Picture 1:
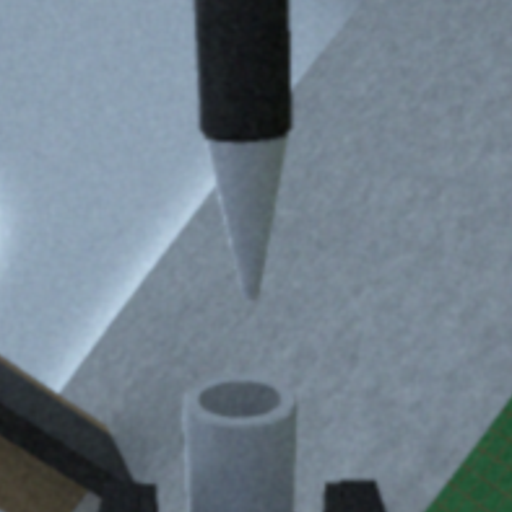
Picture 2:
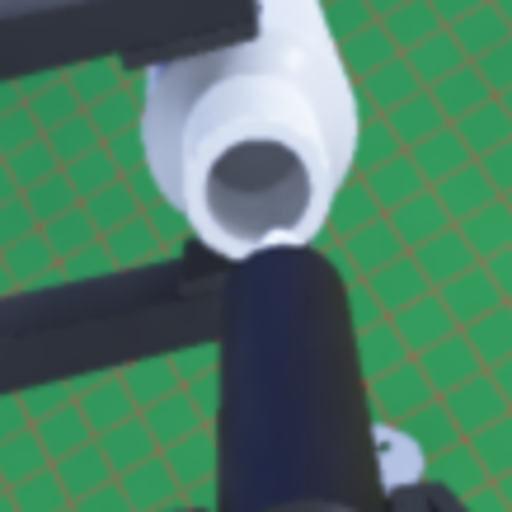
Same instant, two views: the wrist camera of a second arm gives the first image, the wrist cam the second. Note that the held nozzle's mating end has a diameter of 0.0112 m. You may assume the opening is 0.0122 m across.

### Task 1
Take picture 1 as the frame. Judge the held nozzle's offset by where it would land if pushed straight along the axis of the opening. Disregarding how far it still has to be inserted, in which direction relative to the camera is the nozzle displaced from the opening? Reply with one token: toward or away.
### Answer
away
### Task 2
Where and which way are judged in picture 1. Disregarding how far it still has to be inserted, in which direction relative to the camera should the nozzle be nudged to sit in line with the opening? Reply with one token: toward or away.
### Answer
toward
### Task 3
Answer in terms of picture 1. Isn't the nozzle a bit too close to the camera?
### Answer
No
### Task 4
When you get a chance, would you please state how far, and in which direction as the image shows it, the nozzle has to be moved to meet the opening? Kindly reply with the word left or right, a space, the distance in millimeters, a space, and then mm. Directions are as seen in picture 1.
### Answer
left 2 mm
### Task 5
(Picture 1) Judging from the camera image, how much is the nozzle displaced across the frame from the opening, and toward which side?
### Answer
2 mm toward the right
